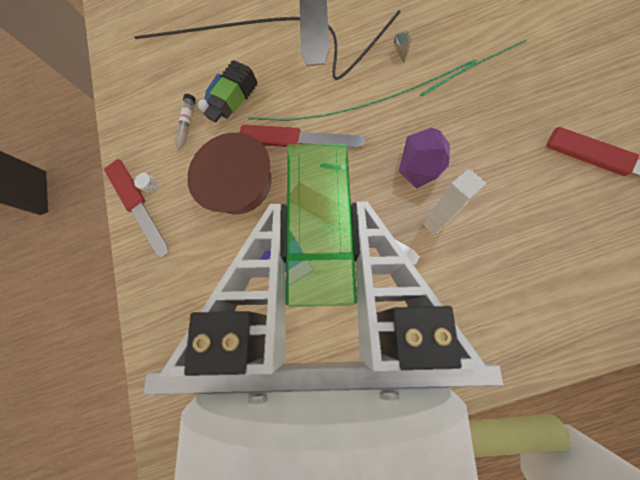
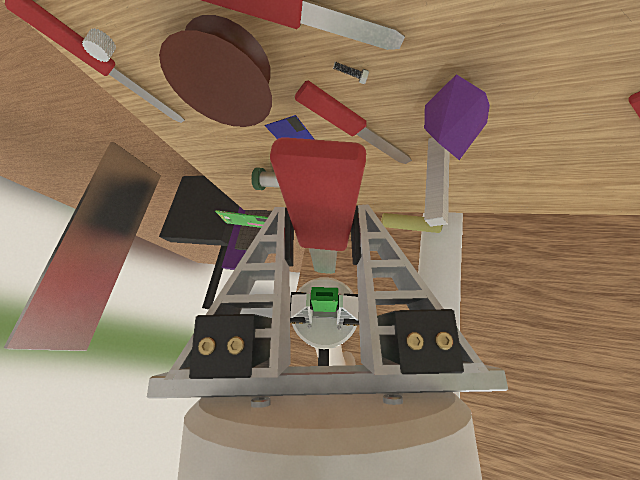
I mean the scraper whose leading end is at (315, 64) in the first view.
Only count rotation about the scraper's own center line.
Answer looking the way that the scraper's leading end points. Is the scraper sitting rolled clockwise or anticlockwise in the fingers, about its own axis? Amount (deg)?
Clockwise, 7°
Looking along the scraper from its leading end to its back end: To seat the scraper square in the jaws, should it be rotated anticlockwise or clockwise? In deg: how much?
Clockwise, 7°
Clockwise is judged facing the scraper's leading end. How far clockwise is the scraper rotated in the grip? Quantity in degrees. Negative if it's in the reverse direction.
-7
